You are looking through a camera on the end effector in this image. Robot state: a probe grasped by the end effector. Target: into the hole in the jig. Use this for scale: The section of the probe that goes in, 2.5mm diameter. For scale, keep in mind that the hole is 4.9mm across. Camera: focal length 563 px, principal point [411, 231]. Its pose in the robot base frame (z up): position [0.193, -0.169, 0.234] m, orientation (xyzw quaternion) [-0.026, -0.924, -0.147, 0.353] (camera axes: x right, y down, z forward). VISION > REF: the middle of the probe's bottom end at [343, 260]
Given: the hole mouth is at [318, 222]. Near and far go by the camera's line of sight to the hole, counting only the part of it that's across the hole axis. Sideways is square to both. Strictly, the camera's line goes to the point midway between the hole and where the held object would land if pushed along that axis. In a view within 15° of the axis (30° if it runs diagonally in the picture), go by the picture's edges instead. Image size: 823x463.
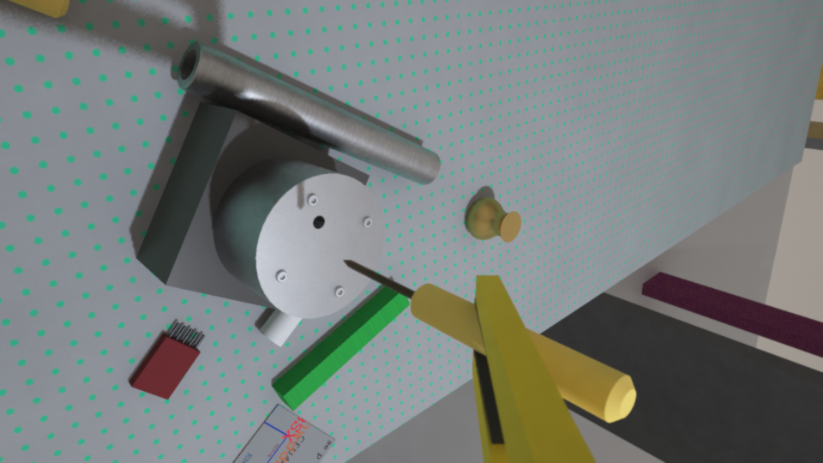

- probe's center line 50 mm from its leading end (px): [455, 316]
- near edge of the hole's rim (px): [313, 219]
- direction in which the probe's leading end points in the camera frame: [-0.66, -0.25, 0.71]
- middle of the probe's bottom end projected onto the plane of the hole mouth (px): [301, 239]
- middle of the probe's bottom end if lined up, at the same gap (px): [362, 241]
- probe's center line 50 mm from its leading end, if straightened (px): [455, 316]

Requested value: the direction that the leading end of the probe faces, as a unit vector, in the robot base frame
[0.00, 0.00, -1.00]

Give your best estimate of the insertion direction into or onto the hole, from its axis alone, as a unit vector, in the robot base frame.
[0.00, 0.00, -1.00]

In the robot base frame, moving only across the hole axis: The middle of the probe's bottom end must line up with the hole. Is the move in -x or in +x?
-x

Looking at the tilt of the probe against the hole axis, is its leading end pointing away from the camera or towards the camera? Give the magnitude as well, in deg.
0°

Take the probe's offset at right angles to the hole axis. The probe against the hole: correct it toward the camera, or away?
away
